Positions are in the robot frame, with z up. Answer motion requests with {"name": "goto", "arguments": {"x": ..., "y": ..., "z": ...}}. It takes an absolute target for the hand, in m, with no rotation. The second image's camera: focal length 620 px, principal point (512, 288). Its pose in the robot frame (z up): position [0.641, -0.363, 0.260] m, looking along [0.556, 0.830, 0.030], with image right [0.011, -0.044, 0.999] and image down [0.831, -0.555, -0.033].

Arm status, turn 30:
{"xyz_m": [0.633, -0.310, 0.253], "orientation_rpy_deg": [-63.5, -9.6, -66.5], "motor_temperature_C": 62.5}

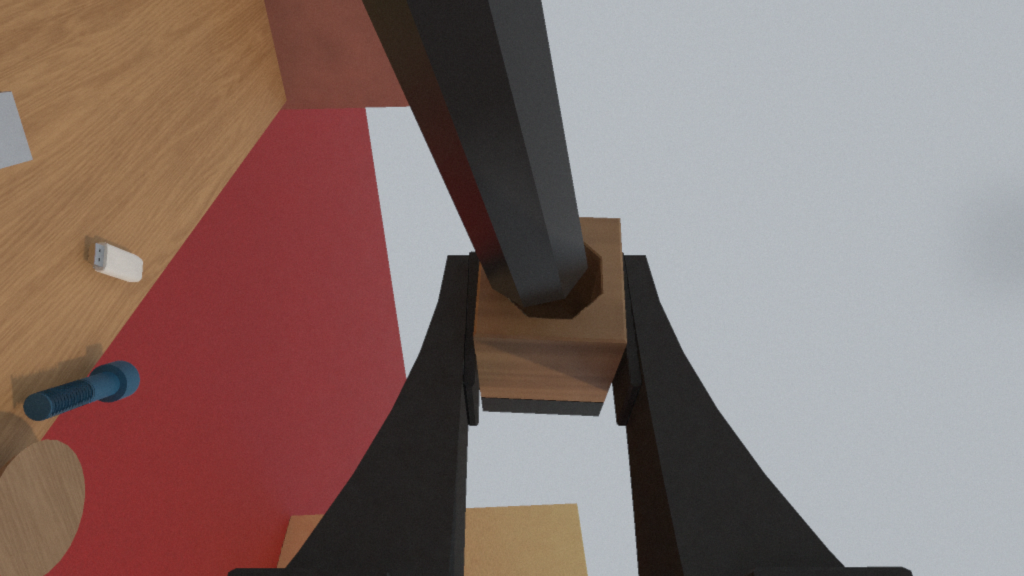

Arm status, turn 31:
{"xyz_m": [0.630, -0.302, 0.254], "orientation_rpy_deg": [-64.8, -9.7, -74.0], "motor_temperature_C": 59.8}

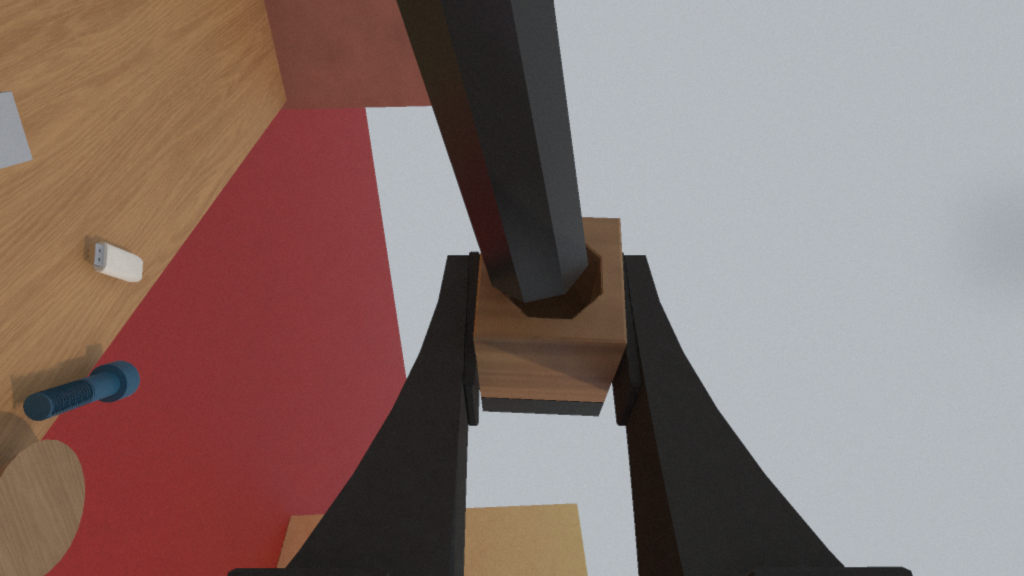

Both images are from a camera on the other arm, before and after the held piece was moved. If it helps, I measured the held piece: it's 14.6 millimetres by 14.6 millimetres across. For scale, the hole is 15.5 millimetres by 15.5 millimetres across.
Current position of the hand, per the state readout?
[0.630, -0.302, 0.254]
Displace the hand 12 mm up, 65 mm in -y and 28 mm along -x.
{"name": "goto", "arguments": {"x": 0.602, "y": -0.367, "z": 0.266}}
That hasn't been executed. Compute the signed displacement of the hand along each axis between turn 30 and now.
[-0.003, 0.008, 0.001]
